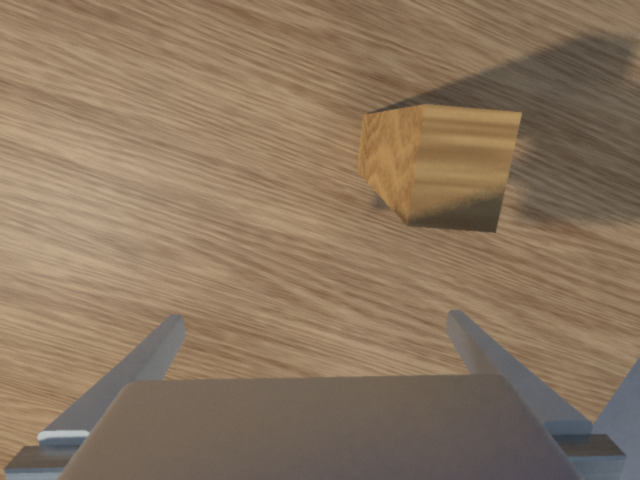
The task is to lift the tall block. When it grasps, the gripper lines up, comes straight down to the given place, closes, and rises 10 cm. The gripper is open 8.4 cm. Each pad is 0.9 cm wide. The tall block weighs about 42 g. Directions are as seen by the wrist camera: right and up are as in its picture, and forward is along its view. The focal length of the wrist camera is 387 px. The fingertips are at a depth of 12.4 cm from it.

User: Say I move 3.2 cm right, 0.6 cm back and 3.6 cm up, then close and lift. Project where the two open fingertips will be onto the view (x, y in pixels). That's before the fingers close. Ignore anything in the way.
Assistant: [282, 211] and [558, 207]

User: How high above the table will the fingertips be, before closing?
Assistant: 8.9 cm

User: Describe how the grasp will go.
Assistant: It's held firmly, and lifts cleanly.
